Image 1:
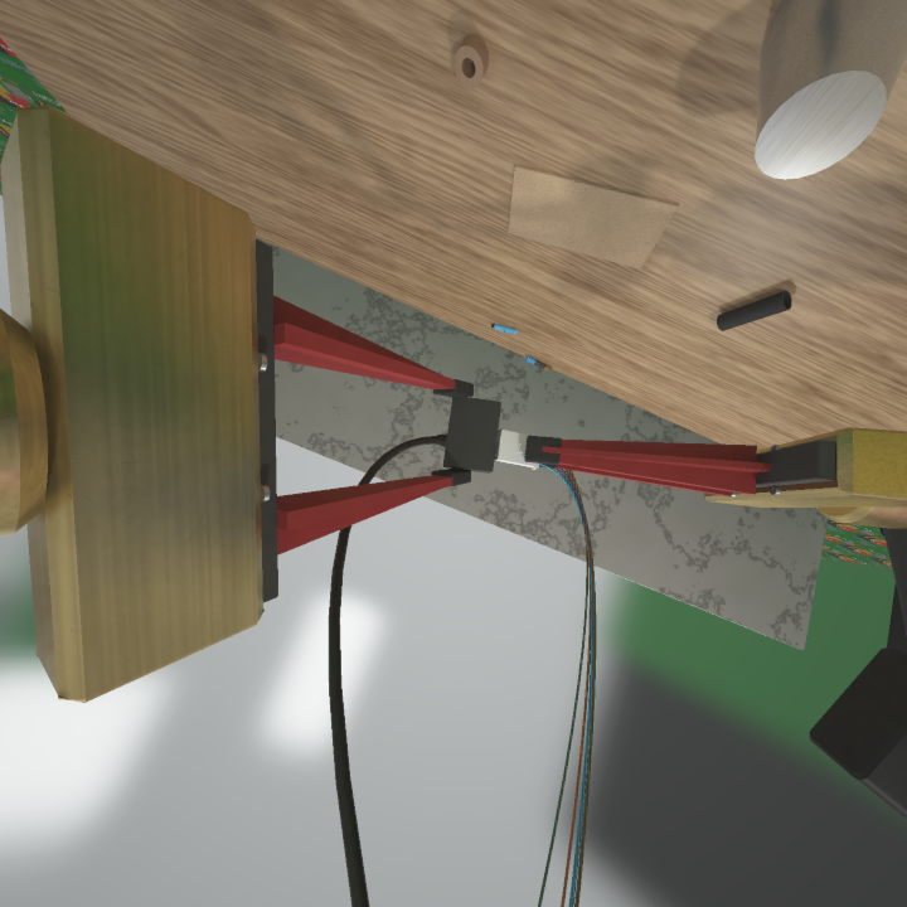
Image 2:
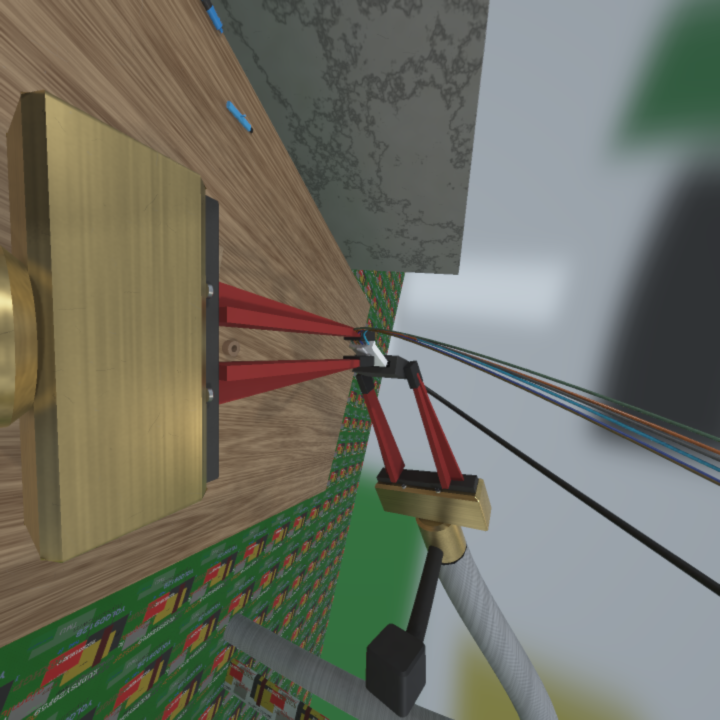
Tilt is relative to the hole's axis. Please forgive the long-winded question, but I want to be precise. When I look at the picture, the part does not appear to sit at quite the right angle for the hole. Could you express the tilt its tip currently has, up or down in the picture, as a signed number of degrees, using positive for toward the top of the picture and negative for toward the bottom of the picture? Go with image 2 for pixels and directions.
-18°

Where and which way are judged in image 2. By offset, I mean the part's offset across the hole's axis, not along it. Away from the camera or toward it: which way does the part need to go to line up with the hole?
toward
